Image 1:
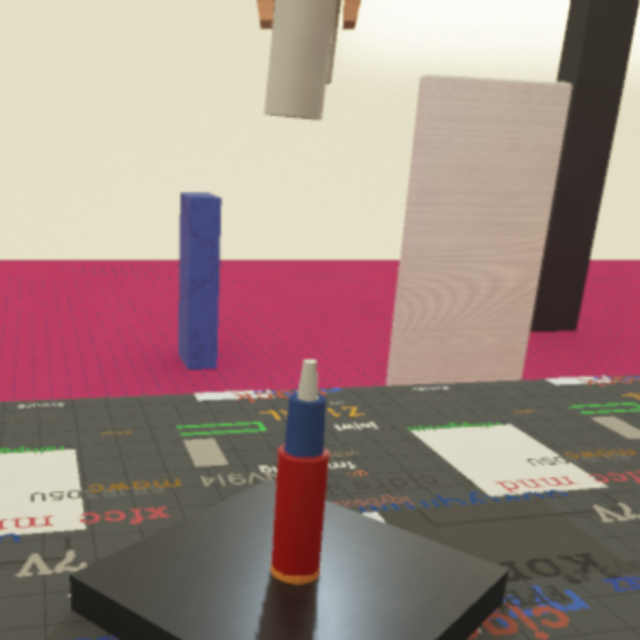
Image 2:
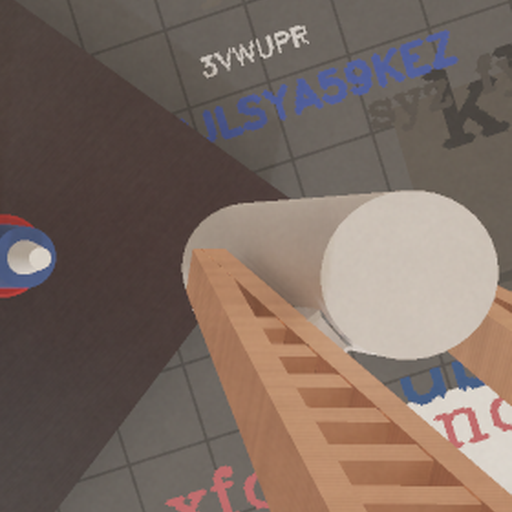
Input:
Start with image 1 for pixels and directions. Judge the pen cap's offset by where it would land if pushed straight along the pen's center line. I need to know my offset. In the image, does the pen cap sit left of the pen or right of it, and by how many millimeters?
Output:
Left of it, 9.0 mm
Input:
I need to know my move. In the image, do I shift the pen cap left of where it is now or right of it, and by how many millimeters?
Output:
Right of it, 9.0 mm
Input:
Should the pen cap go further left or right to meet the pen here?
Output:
right
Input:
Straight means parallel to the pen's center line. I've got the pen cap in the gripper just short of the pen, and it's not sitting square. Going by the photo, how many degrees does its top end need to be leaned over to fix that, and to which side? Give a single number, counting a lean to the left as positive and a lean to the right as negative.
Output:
3°
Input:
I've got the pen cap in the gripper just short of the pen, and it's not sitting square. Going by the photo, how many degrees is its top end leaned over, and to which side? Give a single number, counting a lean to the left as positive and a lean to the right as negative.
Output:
-3°
